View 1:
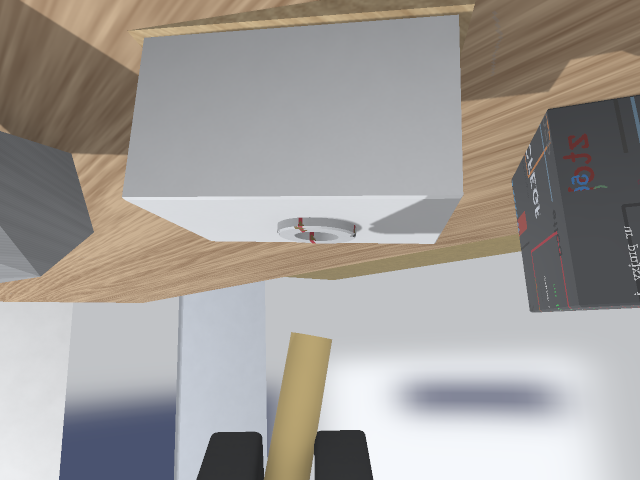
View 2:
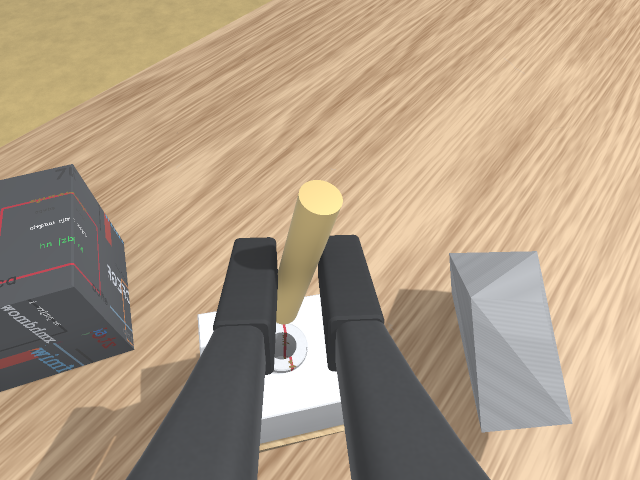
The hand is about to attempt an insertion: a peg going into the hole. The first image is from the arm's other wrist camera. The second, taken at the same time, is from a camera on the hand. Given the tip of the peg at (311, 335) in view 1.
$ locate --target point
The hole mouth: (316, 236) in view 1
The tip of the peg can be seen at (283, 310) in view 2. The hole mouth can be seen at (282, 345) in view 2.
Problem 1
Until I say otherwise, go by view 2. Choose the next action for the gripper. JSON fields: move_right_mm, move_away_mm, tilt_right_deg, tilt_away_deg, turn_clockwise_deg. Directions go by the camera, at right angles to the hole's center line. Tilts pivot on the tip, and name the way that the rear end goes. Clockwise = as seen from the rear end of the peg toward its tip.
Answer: {"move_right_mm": 0.0, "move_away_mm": -2.1, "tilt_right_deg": -8, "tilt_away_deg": 3, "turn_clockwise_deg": 0}
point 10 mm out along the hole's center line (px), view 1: (314, 282)
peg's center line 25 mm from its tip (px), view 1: (289, 463)
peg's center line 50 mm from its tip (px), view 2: (317, 207)
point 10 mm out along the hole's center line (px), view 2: (282, 332)
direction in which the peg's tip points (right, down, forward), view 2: [-0.21, 0.55, 0.81]
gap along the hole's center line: 21.1 mm
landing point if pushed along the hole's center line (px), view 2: (282, 339)
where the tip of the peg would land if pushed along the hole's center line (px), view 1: (316, 238)
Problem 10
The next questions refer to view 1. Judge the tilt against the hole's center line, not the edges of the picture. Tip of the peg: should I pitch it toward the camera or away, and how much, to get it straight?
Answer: Toward, 3°
